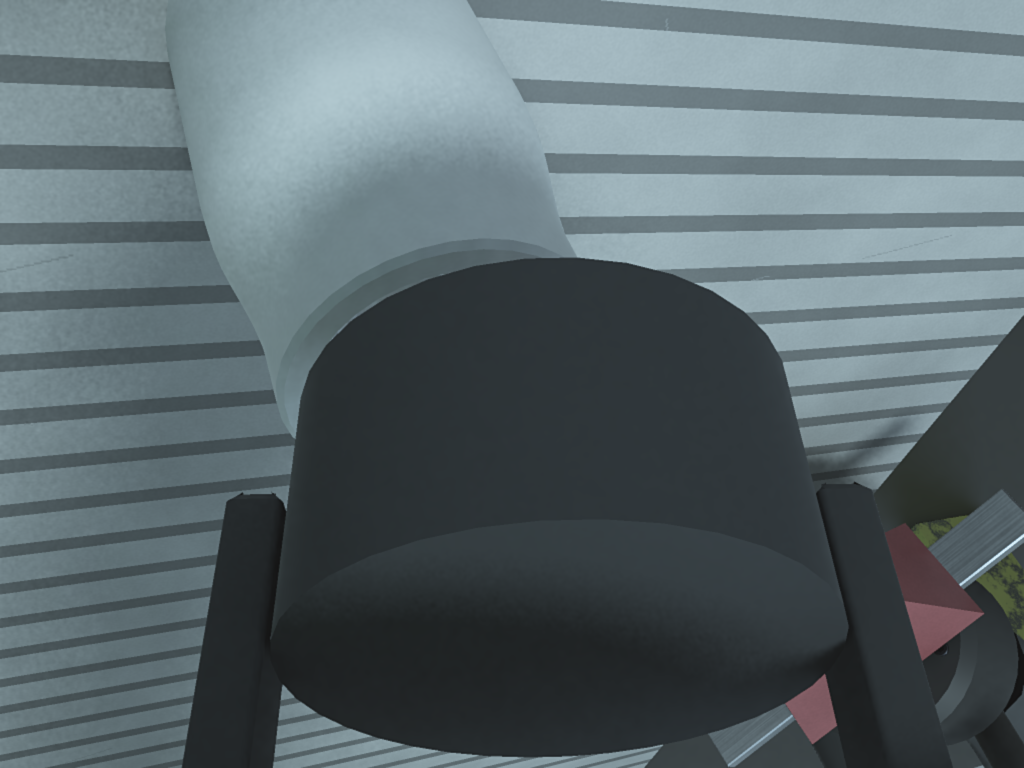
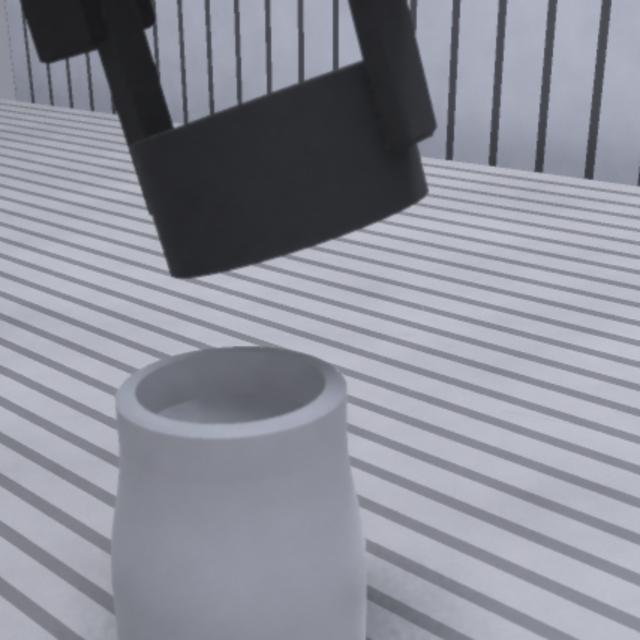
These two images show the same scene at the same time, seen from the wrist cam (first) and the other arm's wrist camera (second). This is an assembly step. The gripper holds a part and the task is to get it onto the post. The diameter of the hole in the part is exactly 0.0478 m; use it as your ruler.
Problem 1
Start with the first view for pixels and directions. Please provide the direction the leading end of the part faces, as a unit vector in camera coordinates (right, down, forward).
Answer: [-0.02, -0.79, 0.61]

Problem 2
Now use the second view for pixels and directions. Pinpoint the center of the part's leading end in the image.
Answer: (295, 234)

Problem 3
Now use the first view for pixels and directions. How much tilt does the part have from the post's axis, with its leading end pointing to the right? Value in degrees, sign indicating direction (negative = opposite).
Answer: +16.6

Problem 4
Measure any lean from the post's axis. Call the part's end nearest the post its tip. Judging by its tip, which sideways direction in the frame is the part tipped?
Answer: Right

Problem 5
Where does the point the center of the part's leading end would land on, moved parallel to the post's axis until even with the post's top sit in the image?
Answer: (472, 267)

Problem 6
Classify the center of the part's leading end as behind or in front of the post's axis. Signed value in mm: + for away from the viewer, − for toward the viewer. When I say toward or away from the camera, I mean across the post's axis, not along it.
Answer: -18

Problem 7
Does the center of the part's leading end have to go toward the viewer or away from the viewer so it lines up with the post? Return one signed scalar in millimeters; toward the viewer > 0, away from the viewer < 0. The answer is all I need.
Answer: -18

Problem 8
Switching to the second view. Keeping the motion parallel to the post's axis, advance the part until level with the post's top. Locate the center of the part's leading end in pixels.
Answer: (297, 357)

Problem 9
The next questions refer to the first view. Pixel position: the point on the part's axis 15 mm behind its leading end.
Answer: (550, 549)

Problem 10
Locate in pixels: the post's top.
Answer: (447, 373)

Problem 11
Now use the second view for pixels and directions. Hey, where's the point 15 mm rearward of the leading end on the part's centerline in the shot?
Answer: (275, 159)

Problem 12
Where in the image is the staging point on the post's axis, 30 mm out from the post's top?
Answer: (222, 239)

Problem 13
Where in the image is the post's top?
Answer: (229, 385)

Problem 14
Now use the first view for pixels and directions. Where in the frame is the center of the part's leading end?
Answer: (543, 428)

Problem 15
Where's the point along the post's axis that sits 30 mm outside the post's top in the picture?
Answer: (516, 554)
